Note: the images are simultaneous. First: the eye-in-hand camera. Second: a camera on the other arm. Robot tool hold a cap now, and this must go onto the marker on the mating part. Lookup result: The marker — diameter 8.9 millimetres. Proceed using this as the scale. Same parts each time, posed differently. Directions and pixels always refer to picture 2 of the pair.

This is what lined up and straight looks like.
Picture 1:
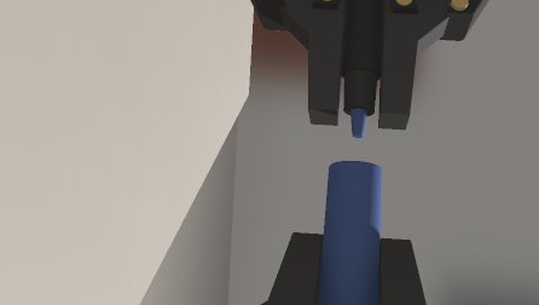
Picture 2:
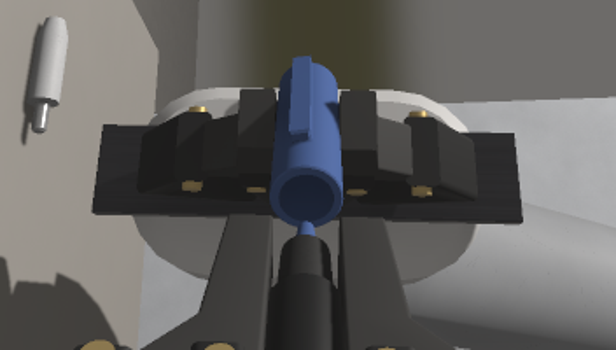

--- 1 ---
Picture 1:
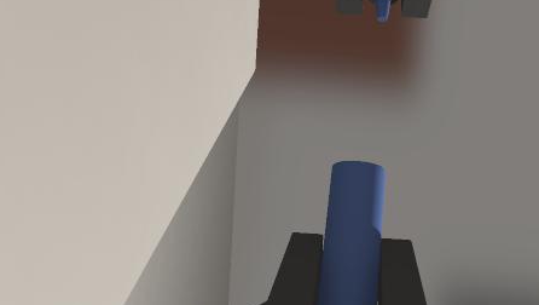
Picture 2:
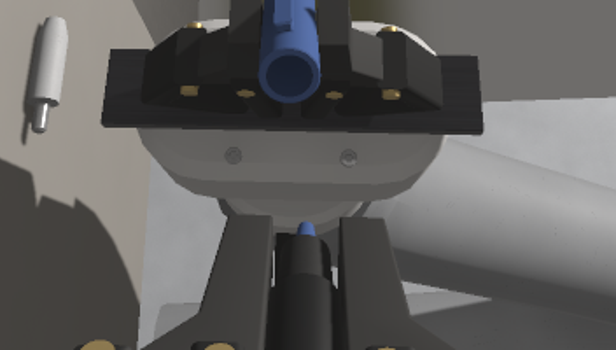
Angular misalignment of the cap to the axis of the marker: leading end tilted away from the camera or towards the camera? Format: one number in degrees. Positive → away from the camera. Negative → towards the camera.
0
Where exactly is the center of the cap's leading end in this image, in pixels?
(289, 76)
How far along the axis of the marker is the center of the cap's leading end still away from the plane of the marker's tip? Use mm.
37.8 mm

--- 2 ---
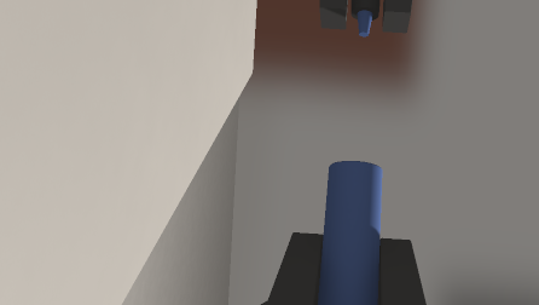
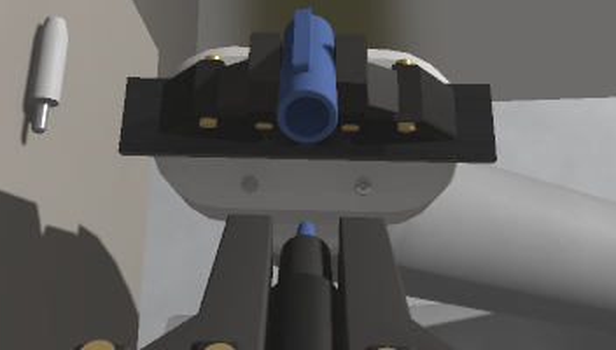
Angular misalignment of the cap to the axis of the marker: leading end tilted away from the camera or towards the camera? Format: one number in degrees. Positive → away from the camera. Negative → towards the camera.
0
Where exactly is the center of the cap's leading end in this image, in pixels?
(307, 117)
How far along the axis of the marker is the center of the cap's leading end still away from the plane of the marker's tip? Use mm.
38.0 mm

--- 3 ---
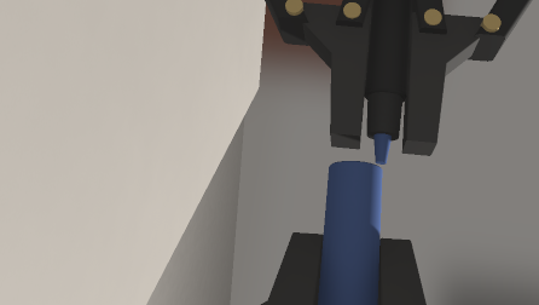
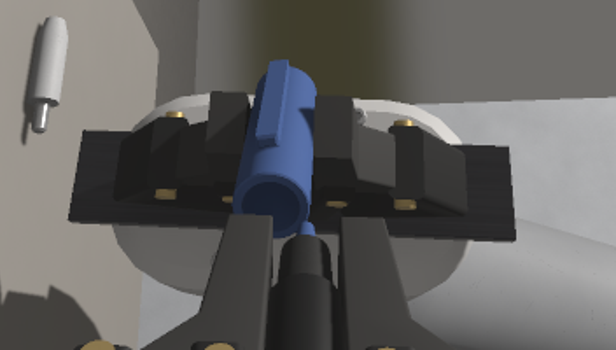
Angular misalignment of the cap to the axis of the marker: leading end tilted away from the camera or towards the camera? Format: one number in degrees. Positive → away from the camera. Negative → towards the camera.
-1
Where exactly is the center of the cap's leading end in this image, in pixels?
(270, 207)
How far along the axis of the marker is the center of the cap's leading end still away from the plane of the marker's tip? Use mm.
0.9 mm
